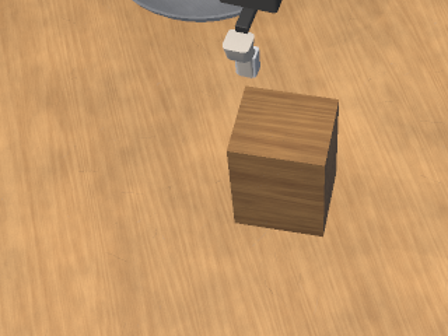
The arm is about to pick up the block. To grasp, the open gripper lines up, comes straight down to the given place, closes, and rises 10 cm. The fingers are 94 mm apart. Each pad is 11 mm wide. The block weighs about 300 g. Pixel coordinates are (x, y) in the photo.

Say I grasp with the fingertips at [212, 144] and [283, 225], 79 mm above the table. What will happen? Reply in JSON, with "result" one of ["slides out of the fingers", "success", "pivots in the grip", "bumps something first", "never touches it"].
{"result": "slides out of the fingers"}
